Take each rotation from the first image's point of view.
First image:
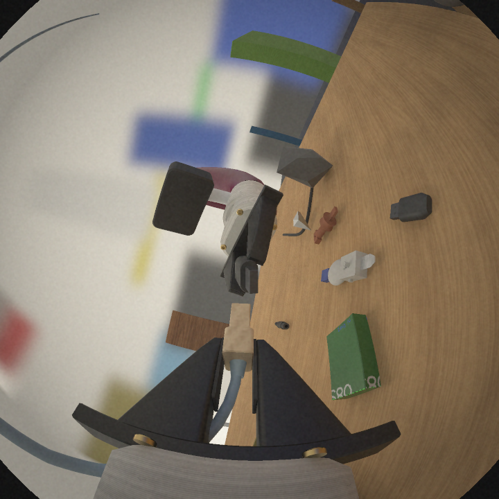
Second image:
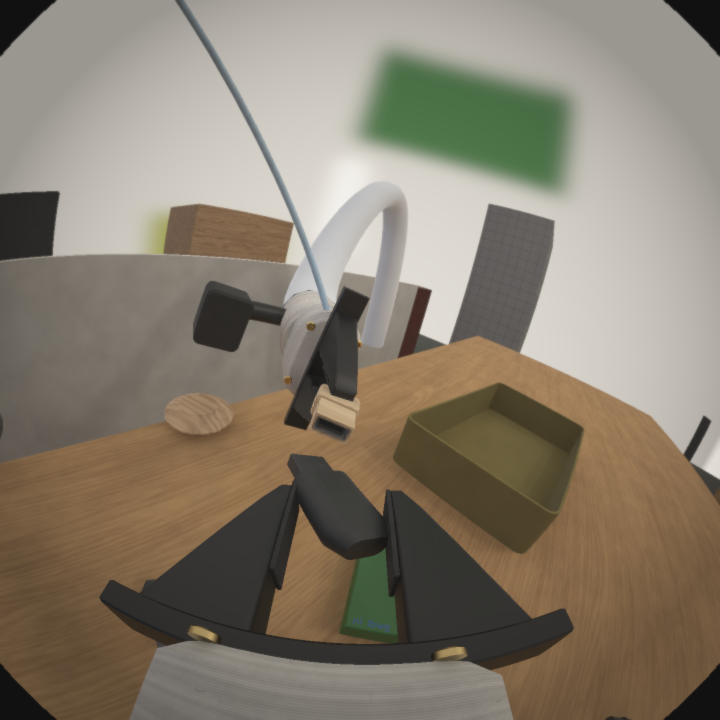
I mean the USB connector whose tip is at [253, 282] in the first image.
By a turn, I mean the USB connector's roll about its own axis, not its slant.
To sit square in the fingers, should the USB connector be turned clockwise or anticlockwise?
clockwise
